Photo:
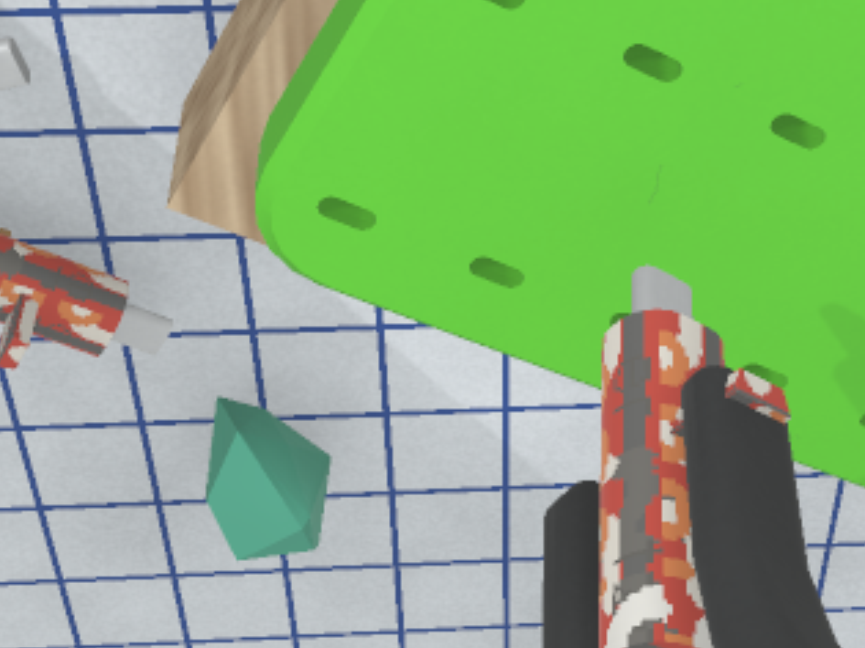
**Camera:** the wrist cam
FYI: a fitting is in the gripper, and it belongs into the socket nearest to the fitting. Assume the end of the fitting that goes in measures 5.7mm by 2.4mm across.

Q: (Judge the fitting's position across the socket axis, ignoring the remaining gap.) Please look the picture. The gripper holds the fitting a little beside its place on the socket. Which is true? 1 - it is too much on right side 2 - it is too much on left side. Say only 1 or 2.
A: 2
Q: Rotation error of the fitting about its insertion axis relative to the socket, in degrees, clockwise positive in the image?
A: +6
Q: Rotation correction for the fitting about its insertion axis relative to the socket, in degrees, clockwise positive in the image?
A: -6
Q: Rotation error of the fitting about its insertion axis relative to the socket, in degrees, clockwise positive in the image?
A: +6
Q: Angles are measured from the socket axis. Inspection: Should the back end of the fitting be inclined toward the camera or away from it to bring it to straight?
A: The back end should be inclined 8° toward the camera.
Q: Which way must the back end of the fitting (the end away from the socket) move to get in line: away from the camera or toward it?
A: Toward it
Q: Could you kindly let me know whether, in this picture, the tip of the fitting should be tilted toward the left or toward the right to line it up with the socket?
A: The tip should be tilted toward the left.
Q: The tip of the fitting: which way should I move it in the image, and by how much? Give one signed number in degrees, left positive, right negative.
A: 7°
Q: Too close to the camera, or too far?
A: Too far.
